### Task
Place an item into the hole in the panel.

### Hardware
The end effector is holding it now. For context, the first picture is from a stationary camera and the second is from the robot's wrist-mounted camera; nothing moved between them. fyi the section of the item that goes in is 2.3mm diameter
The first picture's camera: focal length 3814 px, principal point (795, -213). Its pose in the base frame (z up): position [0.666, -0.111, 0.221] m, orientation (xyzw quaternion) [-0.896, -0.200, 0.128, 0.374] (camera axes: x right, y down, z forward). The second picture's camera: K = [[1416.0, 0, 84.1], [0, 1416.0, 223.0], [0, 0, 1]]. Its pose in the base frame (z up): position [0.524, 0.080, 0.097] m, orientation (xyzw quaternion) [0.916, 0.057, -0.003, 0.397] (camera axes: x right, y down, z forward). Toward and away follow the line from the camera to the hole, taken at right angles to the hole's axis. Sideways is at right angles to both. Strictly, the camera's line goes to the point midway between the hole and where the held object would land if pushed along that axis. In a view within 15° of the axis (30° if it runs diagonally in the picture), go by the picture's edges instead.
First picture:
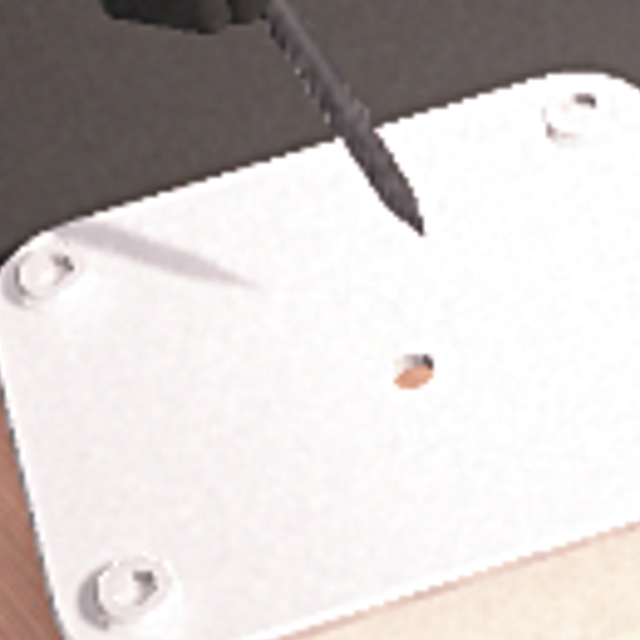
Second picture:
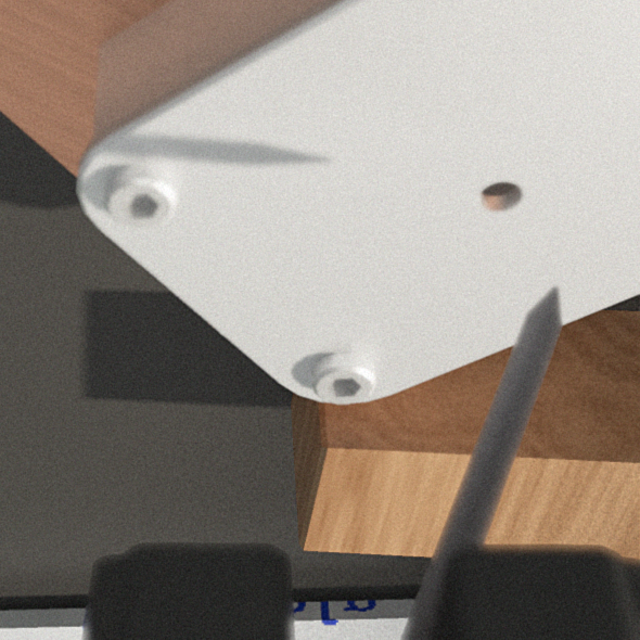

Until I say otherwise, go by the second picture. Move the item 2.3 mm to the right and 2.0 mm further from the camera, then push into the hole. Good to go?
Not yet. That move goes the wrong way. Tilt the item's back end 21° to the right and 13° further from the camera, pivoting on its leading end. Move the item 2.3 mm to the left and 2.0 mm further from the camera. Then push it straight in.
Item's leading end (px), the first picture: (425, 237)
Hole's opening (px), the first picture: (412, 370)
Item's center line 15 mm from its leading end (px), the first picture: (312, 63)
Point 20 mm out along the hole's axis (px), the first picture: (364, 173)
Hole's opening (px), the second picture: (500, 196)
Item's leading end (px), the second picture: (556, 288)
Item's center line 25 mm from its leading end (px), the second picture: (449, 573)
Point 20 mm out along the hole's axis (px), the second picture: (547, 419)
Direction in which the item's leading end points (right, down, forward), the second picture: [0.45, -0.60, 0.66]
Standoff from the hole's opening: 11.1 mm
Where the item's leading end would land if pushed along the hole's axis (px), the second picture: (529, 171)
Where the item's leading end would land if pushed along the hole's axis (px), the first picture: (449, 345)
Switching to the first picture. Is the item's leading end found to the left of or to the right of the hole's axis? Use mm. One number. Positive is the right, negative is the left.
2.8
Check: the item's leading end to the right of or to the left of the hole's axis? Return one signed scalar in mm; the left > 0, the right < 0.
-2.8
